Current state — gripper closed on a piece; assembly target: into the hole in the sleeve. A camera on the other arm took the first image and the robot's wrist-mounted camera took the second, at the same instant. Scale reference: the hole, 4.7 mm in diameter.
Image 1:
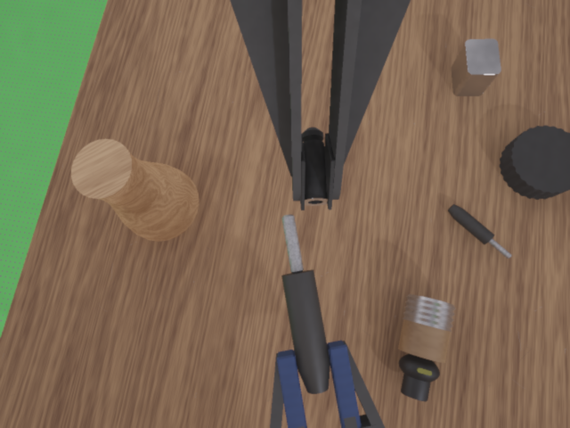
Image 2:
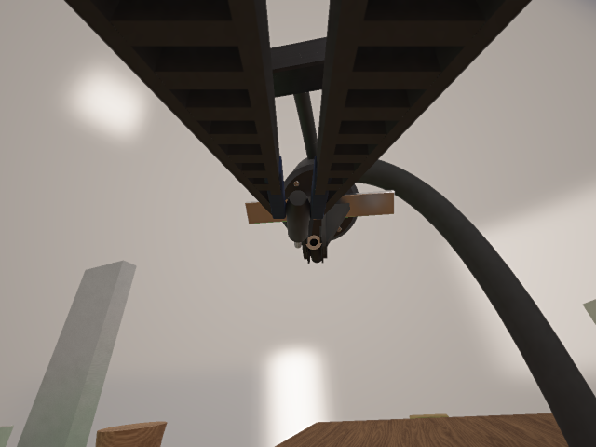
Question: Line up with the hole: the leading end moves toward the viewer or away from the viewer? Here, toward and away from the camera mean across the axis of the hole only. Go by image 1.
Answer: Toward

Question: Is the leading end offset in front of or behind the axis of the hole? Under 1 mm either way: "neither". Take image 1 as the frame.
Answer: Behind

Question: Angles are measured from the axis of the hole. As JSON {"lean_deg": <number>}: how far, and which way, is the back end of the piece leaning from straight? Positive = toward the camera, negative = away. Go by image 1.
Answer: {"lean_deg": -7}

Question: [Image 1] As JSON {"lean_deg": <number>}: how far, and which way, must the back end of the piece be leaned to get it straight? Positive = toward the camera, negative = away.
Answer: {"lean_deg": 7}

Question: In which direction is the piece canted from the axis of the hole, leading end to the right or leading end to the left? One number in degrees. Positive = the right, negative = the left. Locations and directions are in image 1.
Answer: -8

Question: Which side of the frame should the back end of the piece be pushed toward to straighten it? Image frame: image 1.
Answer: Left
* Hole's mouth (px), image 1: (315, 202)
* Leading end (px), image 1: (287, 215)
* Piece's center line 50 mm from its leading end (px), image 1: (316, 380)
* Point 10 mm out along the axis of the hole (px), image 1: (317, 234)
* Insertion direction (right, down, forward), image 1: [-0.03, -0.97, 0.23]
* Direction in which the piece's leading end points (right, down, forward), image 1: [-0.17, -0.98, 0.11]
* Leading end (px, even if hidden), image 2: (297, 245)
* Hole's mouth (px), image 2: (313, 242)
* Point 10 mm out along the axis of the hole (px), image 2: (312, 234)
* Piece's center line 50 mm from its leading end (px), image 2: (297, 201)
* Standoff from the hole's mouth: 0.32 cm
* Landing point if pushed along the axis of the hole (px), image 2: (298, 247)
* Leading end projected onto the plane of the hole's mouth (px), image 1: (287, 205)
